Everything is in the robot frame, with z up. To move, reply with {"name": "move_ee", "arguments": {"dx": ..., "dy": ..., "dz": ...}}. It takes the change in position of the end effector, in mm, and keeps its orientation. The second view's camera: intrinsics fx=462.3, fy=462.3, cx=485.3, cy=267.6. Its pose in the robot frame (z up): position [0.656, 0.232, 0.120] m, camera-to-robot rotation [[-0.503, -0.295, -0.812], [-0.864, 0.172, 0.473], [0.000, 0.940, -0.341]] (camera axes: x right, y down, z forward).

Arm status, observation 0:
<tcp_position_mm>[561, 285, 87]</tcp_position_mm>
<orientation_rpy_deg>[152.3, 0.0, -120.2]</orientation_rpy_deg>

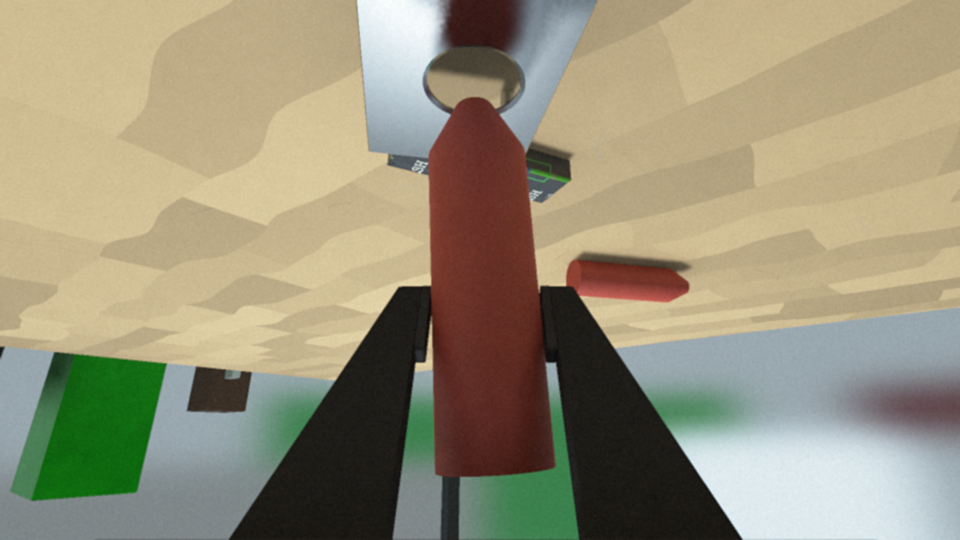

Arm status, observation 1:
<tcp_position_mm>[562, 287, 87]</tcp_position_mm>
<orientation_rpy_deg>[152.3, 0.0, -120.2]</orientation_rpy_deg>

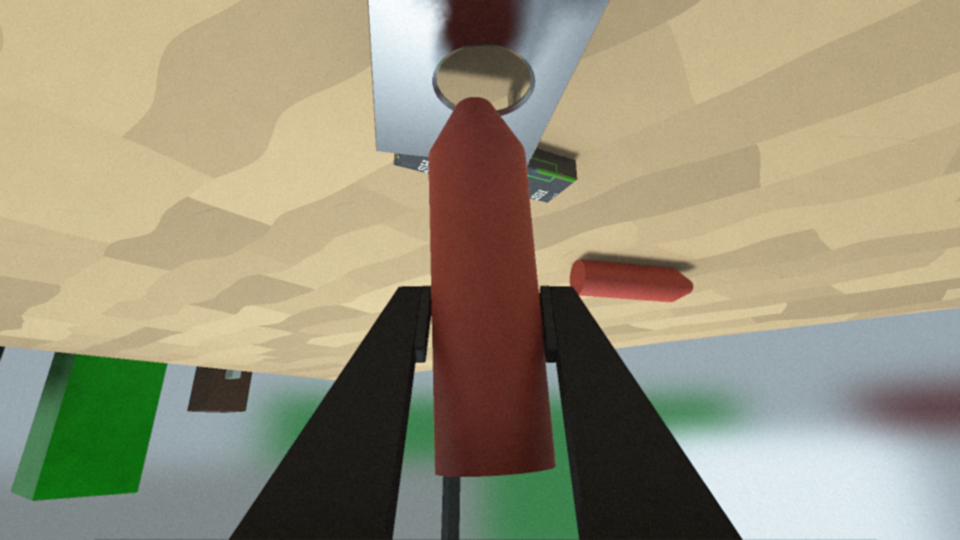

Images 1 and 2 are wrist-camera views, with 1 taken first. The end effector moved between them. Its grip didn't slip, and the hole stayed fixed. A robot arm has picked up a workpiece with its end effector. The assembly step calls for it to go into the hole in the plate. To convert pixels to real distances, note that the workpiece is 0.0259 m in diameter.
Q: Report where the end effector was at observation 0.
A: [561, 285, 87]

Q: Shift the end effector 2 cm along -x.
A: {"name": "move_ee", "arguments": {"dx": -20, "dy": 0, "dz": 0}}
